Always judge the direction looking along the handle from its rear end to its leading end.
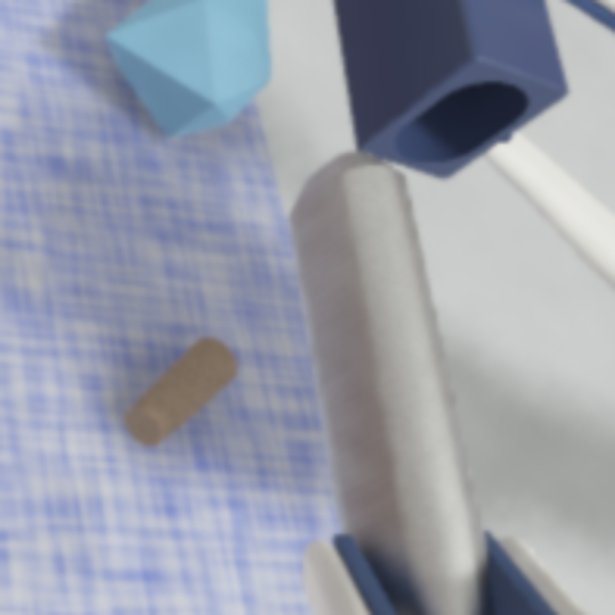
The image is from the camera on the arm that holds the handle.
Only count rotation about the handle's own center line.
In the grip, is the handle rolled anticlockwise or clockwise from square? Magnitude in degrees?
29° clockwise
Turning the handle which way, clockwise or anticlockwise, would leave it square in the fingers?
anticlockwise
